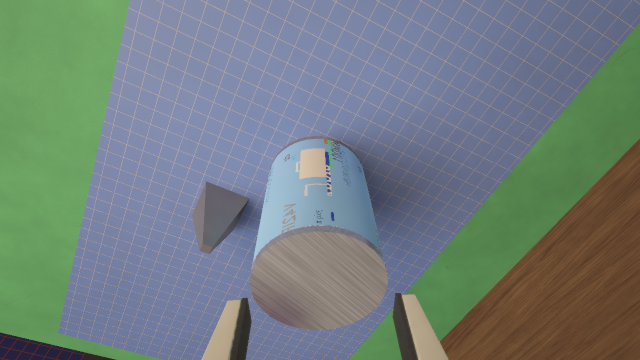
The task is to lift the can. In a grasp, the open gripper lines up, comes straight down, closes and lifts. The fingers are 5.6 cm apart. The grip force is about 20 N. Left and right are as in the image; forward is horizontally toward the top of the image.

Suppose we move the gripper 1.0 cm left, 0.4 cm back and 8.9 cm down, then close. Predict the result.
A finger hits the can on the way in.
